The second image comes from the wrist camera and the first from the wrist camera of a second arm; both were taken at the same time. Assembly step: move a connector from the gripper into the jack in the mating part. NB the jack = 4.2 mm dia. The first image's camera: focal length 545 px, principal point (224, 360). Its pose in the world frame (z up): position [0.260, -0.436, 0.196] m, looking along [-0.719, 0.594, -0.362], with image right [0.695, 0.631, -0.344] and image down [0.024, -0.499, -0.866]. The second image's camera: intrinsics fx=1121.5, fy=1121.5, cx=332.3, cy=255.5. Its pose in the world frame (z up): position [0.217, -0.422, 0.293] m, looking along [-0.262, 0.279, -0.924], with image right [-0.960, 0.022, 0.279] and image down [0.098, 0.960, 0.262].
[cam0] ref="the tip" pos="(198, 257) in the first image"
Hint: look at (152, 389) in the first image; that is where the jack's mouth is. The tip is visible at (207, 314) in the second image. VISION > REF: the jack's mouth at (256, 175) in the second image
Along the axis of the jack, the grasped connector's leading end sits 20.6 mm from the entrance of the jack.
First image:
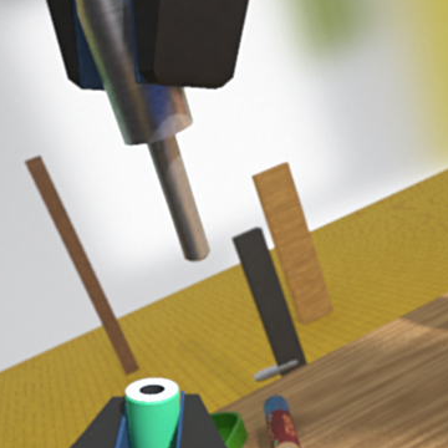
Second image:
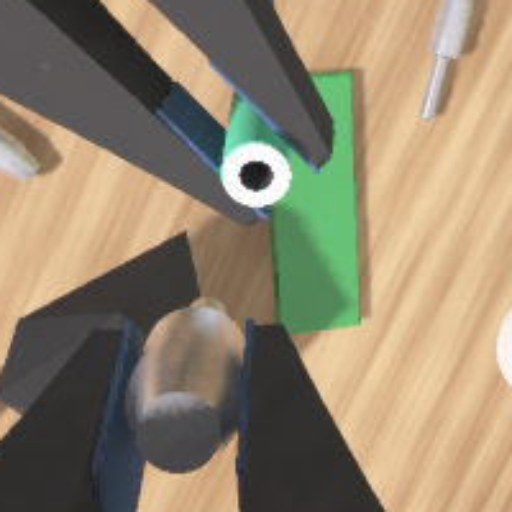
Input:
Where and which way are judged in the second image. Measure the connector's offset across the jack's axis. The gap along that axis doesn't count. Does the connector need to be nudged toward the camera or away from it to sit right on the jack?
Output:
Toward it
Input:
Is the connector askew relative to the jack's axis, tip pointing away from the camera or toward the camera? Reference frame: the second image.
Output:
away
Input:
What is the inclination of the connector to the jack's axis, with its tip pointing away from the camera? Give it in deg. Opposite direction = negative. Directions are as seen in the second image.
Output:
19
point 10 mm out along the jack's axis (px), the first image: (147, 330)
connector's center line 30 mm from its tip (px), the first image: (124, 25)
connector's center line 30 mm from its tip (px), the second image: (187, 395)
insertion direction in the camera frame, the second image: [-0.03, -0.48, 0.88]
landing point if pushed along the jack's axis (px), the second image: (219, 224)
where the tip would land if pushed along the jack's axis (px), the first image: (202, 384)
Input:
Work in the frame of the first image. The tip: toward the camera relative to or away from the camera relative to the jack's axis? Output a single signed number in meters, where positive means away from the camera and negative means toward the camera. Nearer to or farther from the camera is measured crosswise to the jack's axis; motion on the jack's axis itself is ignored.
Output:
0.001
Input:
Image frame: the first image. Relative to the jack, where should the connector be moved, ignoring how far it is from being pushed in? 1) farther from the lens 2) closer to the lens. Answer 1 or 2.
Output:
2
